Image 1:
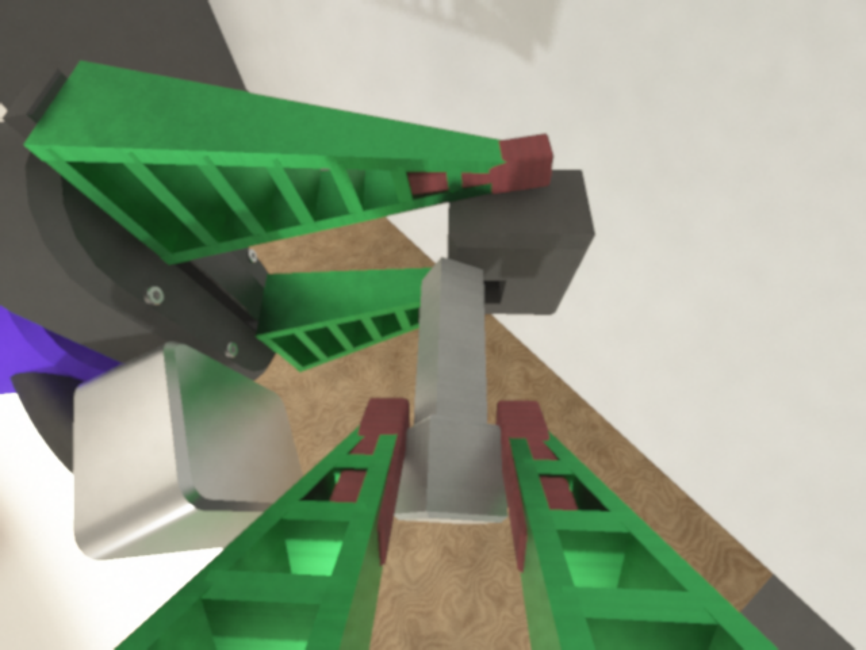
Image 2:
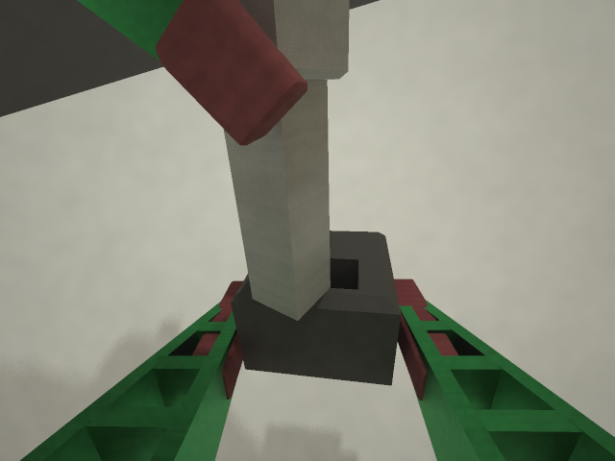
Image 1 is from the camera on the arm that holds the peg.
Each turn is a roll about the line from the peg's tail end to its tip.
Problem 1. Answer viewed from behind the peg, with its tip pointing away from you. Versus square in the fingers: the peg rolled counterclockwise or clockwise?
clockwise
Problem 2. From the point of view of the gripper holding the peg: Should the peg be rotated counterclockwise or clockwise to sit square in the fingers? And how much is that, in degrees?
counterclockwise, 28°
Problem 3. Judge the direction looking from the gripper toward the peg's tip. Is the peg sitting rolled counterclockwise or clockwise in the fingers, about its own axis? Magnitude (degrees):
clockwise, 28°
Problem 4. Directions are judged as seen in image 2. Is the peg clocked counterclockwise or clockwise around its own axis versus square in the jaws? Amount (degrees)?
clockwise, 28°
